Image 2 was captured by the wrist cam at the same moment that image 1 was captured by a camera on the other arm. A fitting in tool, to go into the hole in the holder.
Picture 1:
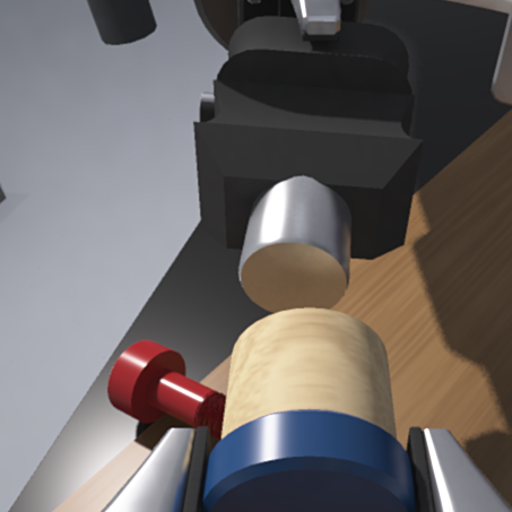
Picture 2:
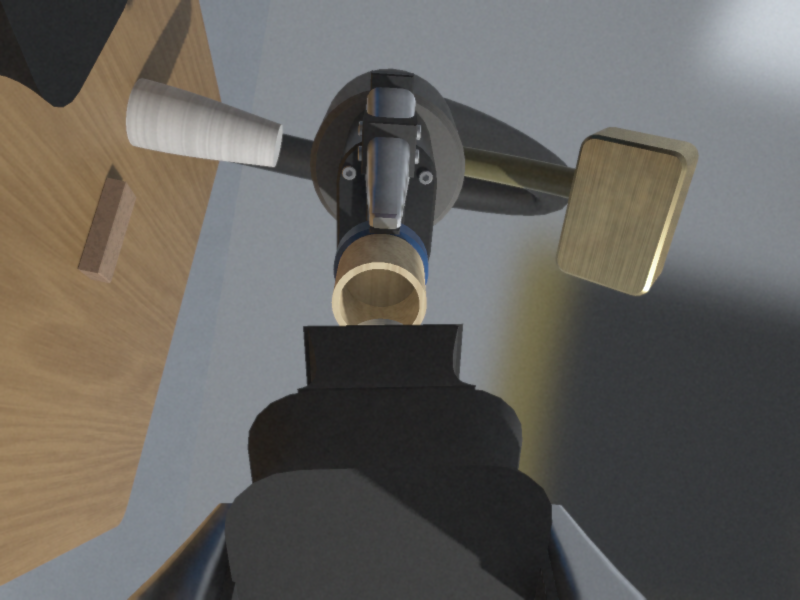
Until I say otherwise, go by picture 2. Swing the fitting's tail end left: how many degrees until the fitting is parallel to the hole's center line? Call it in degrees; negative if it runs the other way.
3
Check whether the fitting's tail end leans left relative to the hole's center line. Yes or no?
no
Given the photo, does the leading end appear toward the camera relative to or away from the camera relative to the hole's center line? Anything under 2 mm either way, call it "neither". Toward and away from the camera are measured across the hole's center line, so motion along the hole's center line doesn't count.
away
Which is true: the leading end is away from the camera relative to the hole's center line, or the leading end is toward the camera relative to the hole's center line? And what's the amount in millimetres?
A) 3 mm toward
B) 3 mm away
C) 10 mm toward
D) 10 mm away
B
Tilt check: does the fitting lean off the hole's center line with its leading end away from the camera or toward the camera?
away
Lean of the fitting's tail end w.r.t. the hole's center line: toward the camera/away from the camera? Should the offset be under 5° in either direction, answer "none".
none
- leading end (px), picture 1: (293, 281)
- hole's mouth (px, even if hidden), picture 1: (309, 363)
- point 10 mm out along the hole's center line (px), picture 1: (310, 320)
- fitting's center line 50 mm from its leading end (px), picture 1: (311, 138)
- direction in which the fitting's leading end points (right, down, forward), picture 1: [-0.06, 0.62, -0.78]
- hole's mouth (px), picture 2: (379, 304)
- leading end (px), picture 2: (380, 354)
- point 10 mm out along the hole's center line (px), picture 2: (378, 323)
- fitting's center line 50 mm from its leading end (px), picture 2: (386, 498)
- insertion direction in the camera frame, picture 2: [-0.01, -0.50, 0.86]
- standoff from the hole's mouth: 19 mm
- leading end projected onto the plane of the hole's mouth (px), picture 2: (381, 315)
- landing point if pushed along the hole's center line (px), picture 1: (290, 359)
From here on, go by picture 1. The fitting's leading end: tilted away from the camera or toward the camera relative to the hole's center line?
away
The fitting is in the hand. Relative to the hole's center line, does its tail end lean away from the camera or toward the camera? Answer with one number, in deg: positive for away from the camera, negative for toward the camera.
-3
